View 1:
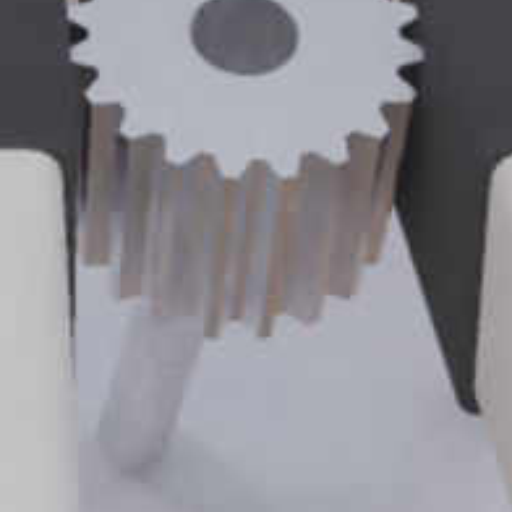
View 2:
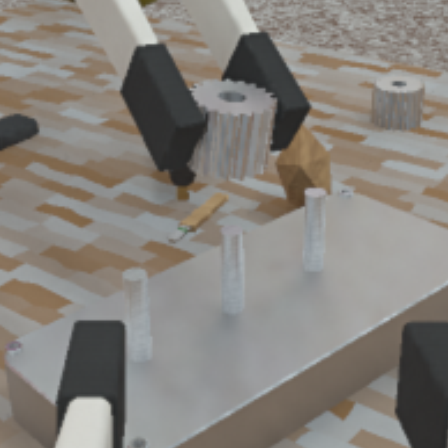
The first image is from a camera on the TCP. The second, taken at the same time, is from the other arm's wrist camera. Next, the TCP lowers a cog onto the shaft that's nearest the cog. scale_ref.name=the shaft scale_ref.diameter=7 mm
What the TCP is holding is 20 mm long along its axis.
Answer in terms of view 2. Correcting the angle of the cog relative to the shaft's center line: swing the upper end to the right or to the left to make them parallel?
Left
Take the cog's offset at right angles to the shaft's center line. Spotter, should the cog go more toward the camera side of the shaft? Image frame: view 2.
Yes
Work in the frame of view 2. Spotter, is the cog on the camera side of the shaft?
No
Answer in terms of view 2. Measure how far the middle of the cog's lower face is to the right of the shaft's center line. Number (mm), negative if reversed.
-2
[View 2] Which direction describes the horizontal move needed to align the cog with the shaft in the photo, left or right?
Right
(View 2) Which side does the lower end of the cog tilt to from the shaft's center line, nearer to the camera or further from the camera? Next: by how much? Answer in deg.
3 deg further
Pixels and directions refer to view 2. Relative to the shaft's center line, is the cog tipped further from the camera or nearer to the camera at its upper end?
Nearer
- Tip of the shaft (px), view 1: [175, 297]
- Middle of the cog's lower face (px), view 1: [223, 197]
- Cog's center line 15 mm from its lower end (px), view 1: [238, 78]
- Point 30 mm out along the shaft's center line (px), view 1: [231, 113]
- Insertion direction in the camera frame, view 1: [-0.09, 0.64, 0.76]
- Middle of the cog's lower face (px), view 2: [224, 160]
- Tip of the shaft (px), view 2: [231, 230]
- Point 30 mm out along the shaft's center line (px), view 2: [230, 139]
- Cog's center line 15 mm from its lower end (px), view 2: [229, 113]
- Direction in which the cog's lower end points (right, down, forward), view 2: [-0.08, 0.85, 0.53]
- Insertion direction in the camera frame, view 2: [0.04, 0.87, 0.48]
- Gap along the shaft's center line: 22 mm
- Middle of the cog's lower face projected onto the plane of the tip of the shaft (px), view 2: [225, 226]
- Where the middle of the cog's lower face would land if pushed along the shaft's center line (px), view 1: [182, 329]
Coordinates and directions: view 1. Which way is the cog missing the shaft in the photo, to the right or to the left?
It's missing it to the right.
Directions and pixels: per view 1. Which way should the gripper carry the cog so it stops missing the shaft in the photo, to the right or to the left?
It should carry it to the left.
